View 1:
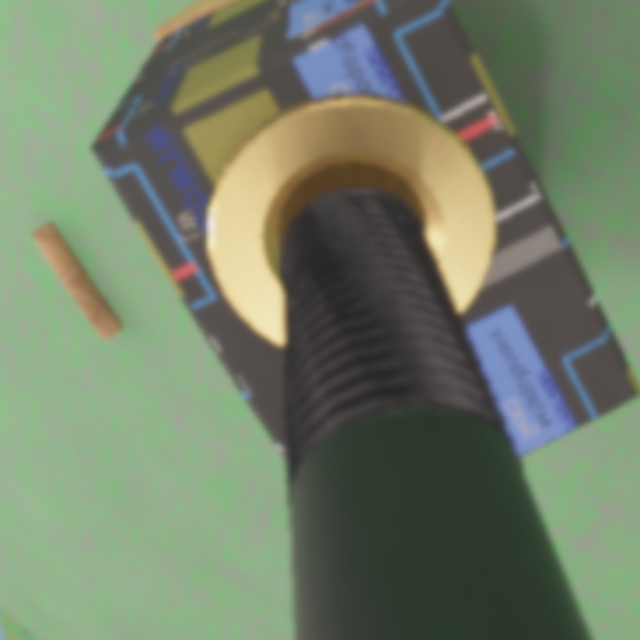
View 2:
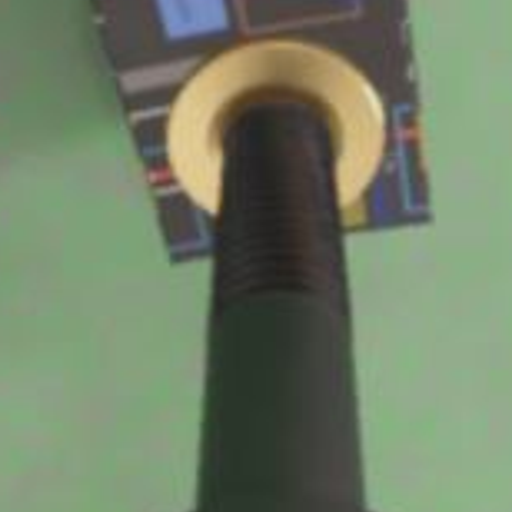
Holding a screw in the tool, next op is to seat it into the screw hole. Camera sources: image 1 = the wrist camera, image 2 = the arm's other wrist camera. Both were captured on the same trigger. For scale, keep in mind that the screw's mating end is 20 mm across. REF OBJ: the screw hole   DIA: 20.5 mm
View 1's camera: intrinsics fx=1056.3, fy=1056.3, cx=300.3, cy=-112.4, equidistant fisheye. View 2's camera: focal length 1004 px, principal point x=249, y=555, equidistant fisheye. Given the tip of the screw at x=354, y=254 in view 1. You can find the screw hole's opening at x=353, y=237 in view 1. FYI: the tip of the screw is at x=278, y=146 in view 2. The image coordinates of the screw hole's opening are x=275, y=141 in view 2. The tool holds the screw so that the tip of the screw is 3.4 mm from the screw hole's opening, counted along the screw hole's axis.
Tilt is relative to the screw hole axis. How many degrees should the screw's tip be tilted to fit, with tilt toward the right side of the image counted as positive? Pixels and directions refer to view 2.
-2°

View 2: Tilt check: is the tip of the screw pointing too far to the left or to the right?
right

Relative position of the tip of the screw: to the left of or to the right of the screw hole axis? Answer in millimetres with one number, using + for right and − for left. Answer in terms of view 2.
0.3

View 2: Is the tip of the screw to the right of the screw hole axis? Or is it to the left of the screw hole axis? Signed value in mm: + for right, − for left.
0.3
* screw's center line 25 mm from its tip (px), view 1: x=372, y=339
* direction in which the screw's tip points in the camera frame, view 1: [-0.03, -0.04, 1.00]
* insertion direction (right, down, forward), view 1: [0.00, -0.06, 1.00]
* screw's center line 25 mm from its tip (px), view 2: x=278, y=222
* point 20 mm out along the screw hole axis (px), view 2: x=280, y=198
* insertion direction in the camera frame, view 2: [-0.02, -0.78, 0.63]
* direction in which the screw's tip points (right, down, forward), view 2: [0.02, -0.79, 0.62]
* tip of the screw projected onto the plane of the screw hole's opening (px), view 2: x=277, y=137
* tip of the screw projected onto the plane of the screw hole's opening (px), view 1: x=353, y=244
